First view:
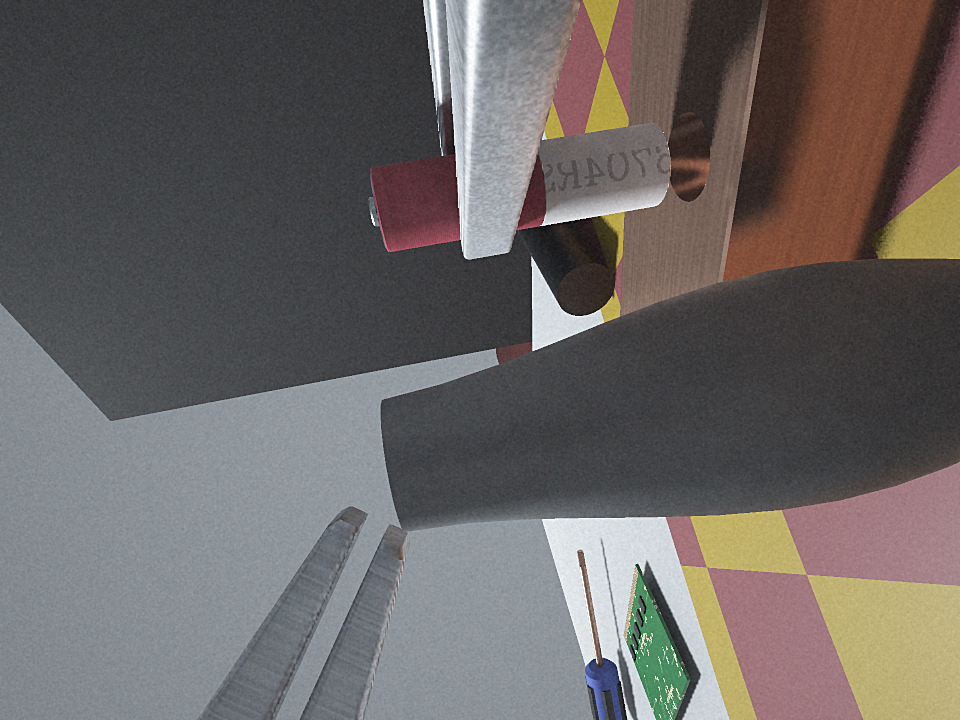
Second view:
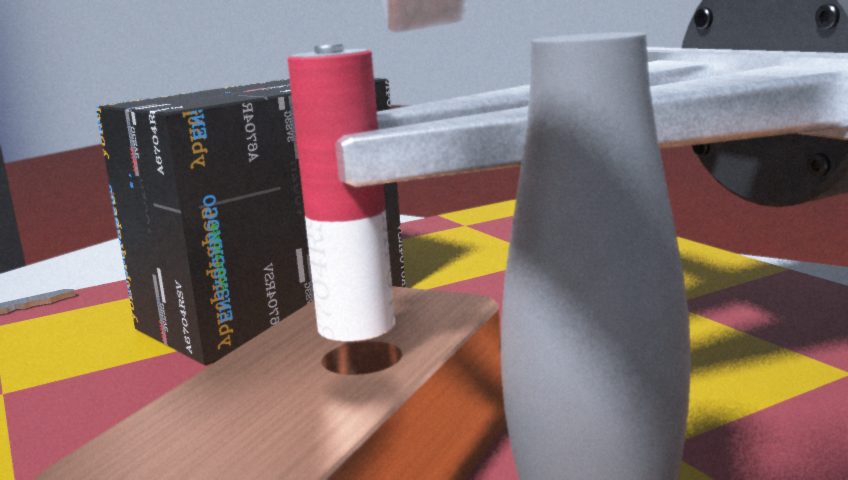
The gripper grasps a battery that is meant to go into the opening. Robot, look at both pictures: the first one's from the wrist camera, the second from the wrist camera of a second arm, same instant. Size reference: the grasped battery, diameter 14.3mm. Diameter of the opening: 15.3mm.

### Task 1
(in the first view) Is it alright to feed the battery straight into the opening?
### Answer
Yes. It's lined up and straight, so guide it straight in.

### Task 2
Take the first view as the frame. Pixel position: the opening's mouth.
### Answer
(686, 158)

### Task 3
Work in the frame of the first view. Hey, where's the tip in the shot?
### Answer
(653, 165)

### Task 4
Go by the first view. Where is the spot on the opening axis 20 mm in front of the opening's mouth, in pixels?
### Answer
(580, 175)

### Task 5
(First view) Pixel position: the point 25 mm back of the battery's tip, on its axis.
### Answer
(518, 187)

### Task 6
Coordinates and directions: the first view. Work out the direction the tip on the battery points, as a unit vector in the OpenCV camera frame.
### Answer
[0.98, -0.19, 0.08]

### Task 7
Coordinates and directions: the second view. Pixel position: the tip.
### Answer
(356, 327)

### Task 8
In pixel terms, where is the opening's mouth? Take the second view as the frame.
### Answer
(362, 357)

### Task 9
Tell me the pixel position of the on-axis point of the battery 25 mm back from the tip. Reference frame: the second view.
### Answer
(343, 196)

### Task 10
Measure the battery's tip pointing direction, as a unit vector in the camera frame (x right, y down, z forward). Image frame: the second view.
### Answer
[0.07, 0.96, 0.28]

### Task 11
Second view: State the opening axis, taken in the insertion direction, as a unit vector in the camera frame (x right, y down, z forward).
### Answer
[0.07, 0.96, 0.28]

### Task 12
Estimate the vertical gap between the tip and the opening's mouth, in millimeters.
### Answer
6.2

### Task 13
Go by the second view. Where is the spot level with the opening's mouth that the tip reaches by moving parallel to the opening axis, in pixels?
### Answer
(359, 357)

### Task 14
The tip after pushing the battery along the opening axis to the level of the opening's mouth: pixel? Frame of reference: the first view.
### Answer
(685, 160)
